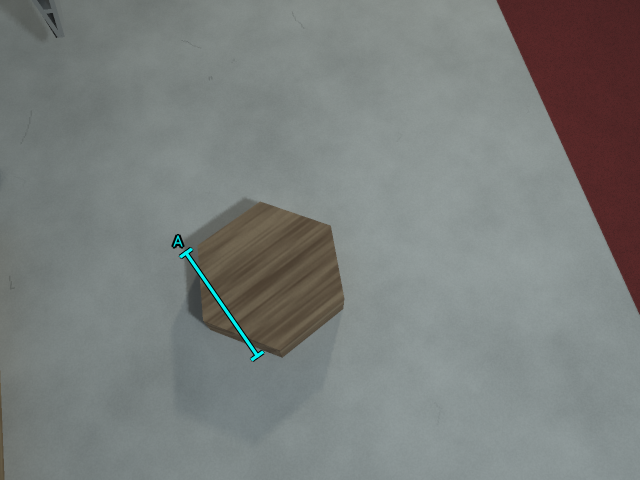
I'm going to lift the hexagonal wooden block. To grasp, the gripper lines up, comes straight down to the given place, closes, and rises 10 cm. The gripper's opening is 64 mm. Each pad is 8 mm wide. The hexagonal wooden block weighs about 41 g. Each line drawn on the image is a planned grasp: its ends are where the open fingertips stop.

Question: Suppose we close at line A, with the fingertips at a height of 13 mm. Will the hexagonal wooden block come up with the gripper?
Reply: No.
